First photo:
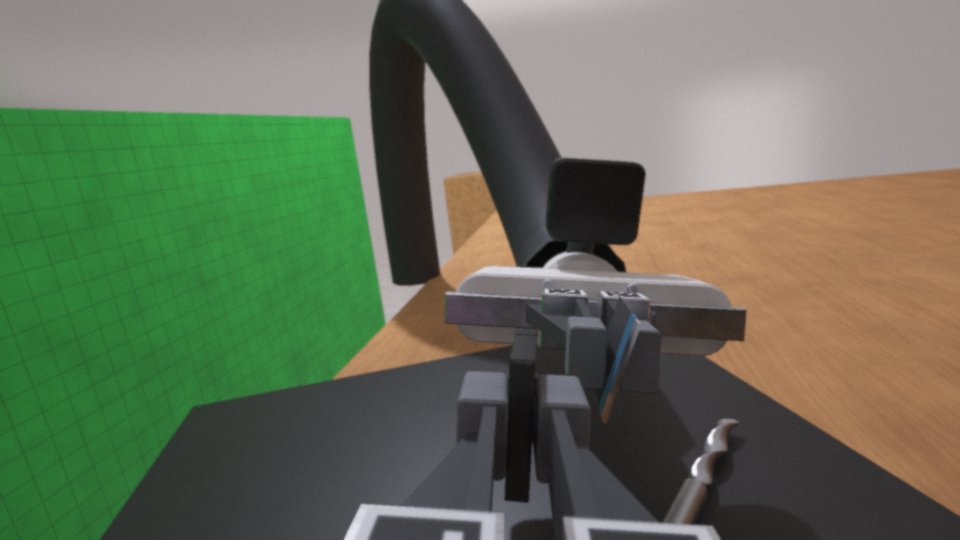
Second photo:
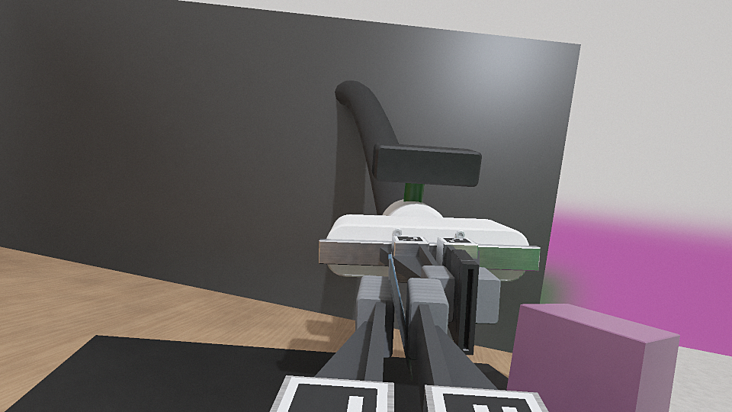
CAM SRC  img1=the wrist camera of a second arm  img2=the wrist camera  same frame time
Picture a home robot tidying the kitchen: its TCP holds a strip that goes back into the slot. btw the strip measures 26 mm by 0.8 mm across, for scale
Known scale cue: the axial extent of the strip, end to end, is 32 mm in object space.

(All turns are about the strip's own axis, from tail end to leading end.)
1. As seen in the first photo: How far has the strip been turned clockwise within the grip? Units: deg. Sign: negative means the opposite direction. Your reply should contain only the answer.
14
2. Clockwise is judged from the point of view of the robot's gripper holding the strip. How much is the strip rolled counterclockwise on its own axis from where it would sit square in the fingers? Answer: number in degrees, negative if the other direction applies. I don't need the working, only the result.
14
